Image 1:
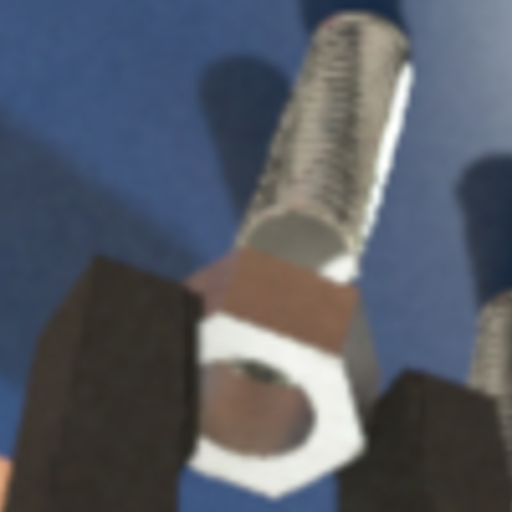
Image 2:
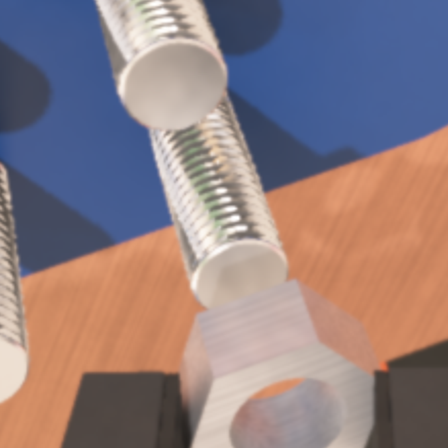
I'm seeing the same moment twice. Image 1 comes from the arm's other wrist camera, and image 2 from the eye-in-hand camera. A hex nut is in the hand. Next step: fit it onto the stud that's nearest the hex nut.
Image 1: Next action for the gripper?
It's lined up and straight, so guide it straight on.
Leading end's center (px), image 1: [271, 335]
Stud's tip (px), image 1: [298, 254]
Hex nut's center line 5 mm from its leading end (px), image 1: [258, 378]
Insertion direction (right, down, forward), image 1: [0.21, -0.52, 0.83]
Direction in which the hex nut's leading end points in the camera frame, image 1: [0.22, -0.53, 0.82]
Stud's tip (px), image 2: [241, 280]
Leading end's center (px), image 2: [266, 355]
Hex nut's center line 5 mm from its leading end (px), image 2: [279, 394]
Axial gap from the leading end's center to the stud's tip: 10.5 mm
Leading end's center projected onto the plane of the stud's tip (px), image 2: [243, 281]
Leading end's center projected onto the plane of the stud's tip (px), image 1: [298, 253]
